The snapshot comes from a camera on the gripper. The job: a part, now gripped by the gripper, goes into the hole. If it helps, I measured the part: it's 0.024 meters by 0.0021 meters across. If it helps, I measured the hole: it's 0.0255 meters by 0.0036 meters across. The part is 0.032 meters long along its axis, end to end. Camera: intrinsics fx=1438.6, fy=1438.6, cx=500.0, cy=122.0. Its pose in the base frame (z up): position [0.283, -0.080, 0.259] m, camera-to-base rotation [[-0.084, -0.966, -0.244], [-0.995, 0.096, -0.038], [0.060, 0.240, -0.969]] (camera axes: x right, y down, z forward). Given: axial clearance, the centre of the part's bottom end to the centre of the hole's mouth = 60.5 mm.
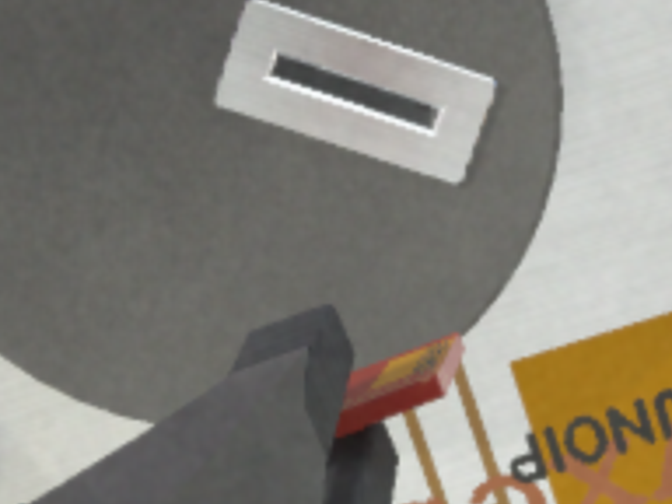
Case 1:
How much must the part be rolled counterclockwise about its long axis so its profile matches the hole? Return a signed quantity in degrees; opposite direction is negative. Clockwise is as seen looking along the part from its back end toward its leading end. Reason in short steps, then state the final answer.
Across its leading end, its midline runs from (358, 369) to (365, 387)
Matched to the hole, that would run from (364, 369) to (358, 387)
So it's rolled about 41° counterclockwise
=> -41
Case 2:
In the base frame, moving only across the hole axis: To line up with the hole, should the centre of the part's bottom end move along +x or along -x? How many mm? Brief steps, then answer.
Move right ≈ -5.1 mm, along [-0.22, -0.98, 0.00]
Move farther from the camera ≈ -18.4 mm, along [-0.98, 0.22, 0.00]
x: -5.1 × -0.22 + -18.4 × -0.98 = 19.2 mm
=> +x, 19.2 mm
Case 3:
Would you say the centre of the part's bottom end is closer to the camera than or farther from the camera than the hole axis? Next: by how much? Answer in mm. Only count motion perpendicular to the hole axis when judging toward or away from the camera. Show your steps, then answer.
Leading end at (361, 378), hole at (355, 93)
Gap along the axis ≈ 60.5 mm
Pushed straight in, it lands at (375, 214)
Its miss has a component of 118.0 px farther from the camera
Scale that way ≈ 6.41 px/mm
Offset = 118.0 / 6.41 = 18.4 mm
=> farther, 18.4 mm
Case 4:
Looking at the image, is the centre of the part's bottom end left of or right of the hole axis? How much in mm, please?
right, 5.1 mm
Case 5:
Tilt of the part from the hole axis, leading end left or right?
right
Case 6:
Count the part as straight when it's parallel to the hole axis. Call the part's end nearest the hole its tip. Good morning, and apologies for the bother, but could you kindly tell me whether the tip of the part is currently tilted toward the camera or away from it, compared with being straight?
Away
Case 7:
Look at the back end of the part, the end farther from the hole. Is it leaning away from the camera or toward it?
Toward it
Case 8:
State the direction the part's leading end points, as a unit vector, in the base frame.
[-0.27, -0.07, -0.96]
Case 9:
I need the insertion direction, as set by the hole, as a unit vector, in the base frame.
[0.00, 0.00, -1.00]
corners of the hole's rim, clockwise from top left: (277, 54), (440, 109), (432, 131), (269, 77)
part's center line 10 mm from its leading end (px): (349, 393)
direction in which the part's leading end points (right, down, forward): [0.03, 0.02, 1.00]
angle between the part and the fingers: 14 degrees
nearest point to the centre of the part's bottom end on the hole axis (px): (334, 216)
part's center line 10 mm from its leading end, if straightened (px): (358, 417)
